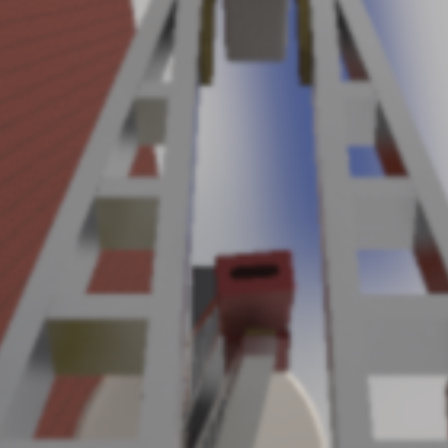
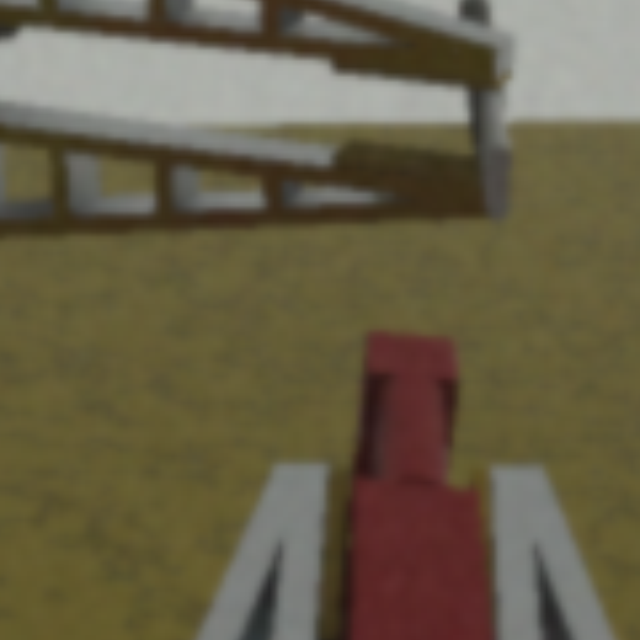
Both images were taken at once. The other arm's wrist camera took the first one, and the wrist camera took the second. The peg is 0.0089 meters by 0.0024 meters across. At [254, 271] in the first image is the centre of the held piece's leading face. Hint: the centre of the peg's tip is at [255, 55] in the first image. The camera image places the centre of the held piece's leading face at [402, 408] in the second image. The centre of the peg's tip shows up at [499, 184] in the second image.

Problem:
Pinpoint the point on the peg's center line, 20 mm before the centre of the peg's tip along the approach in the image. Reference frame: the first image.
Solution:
[255, 117]
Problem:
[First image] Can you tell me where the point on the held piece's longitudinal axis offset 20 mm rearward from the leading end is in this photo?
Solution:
[254, 307]
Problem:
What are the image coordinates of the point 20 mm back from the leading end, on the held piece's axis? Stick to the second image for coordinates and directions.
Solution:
[405, 516]
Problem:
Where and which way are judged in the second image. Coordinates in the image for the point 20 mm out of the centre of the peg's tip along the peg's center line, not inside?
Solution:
[509, 247]
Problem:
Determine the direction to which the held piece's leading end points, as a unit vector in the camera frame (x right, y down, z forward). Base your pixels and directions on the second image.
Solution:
[0.00, -0.45, 0.89]
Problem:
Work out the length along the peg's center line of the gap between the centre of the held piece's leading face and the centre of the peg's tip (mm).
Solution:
59.1
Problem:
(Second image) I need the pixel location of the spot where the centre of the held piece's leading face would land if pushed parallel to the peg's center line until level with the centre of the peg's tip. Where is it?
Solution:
[396, 185]
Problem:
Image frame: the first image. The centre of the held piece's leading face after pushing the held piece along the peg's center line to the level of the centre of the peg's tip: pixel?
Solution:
[254, 127]
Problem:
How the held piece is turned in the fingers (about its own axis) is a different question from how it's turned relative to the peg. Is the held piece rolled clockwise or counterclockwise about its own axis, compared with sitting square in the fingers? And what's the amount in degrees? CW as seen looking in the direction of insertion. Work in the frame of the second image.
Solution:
5° clockwise
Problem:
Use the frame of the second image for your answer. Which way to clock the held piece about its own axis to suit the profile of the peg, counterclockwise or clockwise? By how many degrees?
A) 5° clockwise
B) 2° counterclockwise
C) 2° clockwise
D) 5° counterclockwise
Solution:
D
